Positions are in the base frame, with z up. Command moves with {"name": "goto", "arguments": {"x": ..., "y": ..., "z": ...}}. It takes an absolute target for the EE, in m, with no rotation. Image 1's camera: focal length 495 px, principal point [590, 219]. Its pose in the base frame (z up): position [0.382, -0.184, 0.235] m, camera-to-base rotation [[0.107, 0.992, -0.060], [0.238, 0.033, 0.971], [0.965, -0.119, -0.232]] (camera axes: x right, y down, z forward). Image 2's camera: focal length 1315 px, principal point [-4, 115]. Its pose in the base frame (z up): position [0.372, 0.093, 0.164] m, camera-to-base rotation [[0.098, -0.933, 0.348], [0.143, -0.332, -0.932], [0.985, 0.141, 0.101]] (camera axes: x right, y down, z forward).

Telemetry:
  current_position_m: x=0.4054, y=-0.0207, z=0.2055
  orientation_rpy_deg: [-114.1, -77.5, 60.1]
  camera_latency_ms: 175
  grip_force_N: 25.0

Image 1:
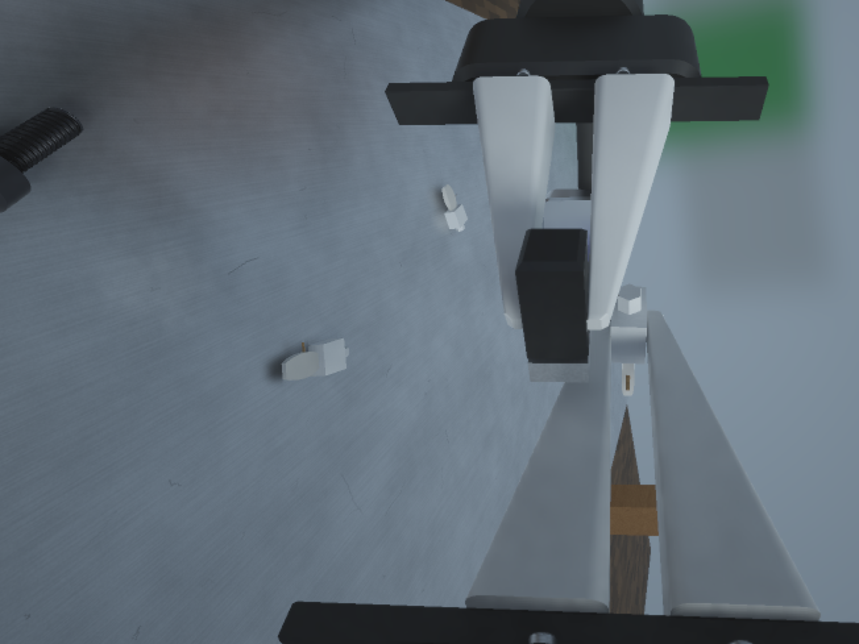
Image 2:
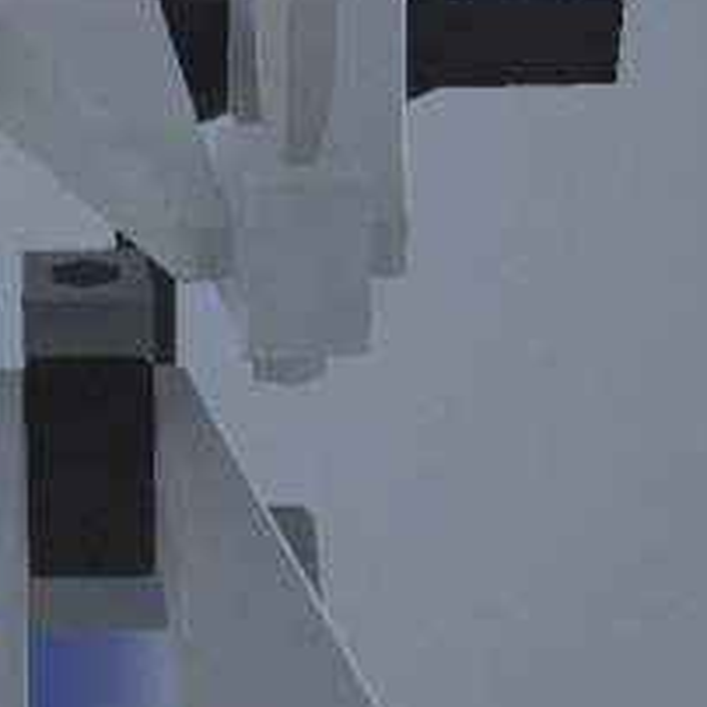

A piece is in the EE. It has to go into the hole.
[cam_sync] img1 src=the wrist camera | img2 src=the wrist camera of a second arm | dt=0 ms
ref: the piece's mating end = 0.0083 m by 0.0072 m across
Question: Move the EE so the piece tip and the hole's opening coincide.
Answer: {"name": "goto", "arguments": {"x": 0.4187, "y": -0.0464, "z": 0.1900}}
